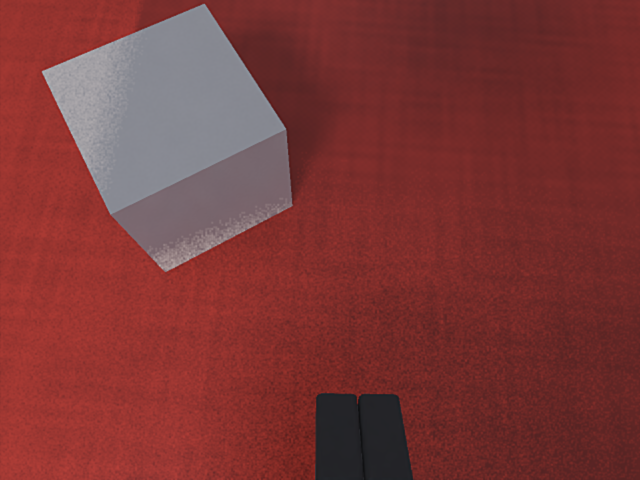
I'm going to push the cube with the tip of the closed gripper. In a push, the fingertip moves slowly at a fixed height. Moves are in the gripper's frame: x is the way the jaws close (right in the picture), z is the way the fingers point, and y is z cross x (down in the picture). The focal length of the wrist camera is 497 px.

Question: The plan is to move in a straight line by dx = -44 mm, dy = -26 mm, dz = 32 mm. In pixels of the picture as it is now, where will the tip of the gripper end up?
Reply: (140, 191)

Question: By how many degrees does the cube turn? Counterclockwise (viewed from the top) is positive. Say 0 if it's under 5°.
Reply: -16

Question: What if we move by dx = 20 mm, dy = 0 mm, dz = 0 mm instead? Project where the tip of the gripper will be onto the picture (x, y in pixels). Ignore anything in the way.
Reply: (466, 409)

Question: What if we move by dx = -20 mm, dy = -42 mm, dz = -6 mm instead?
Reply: (216, 210)

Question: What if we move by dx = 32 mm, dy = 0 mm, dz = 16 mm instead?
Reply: (507, 348)
